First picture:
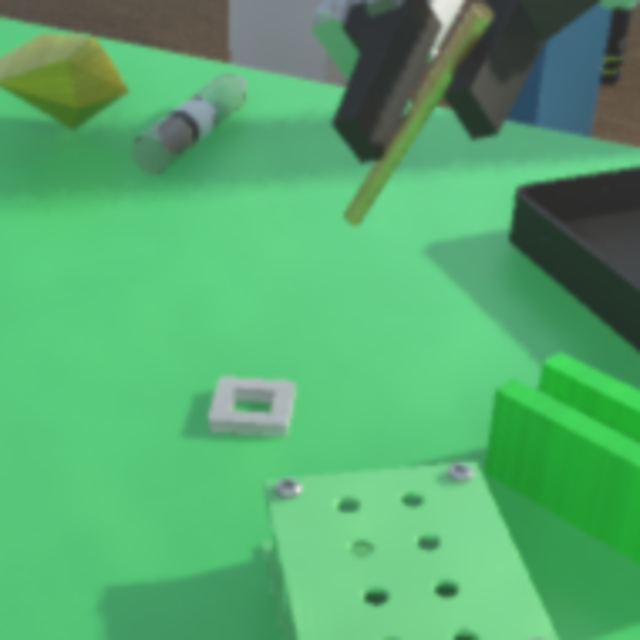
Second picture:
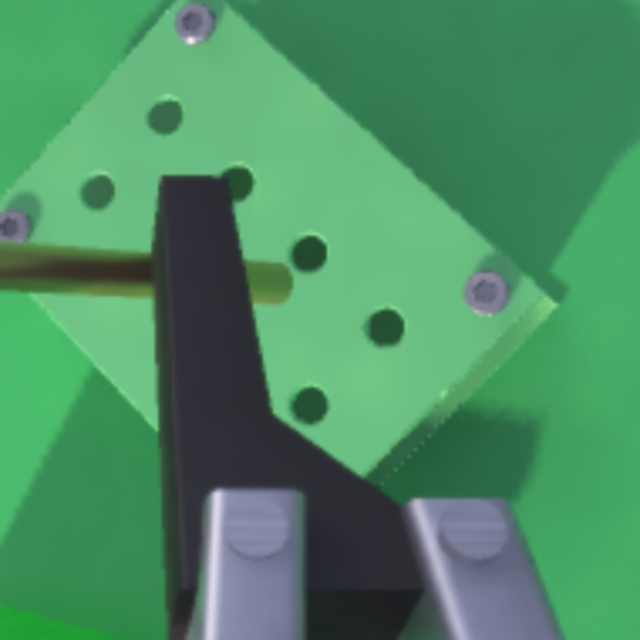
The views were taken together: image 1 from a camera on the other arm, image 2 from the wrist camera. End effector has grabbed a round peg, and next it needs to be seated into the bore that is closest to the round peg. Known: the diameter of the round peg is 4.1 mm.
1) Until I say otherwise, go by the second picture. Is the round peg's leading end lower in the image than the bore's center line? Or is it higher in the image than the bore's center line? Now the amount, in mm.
lower, 1.9 mm
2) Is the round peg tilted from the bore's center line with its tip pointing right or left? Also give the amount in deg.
right, 27.7°
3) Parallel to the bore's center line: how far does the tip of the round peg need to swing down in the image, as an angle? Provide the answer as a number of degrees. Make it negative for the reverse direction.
1.9
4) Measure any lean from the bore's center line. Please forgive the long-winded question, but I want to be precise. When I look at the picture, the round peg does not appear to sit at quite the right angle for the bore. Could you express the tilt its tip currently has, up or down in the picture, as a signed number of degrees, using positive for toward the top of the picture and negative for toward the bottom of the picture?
+1.9°
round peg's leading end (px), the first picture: [351, 219]
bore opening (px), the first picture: [347, 504]
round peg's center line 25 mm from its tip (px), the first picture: [411, 124]
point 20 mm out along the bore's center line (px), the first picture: [350, 435]
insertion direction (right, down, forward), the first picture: [-0.02, 0.80, 0.60]
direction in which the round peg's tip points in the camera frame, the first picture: [-0.42, 0.56, 0.72]
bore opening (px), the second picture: [385, 326]
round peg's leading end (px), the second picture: [278, 283]
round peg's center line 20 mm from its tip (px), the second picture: [121, 273]
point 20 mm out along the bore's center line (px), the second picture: [355, 313]
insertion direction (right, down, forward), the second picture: [0.37, 0.10, 0.92]
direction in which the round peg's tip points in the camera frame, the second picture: [0.76, 0.04, 0.65]
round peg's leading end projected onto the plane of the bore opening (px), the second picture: [410, 339]
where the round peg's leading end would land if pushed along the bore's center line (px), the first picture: [339, 495]
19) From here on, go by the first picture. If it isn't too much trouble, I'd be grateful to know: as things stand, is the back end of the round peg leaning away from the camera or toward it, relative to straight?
Toward
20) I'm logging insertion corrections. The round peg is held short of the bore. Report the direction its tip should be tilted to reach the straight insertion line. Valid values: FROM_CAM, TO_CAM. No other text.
TO_CAM
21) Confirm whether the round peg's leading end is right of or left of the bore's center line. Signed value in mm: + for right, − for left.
-2.0
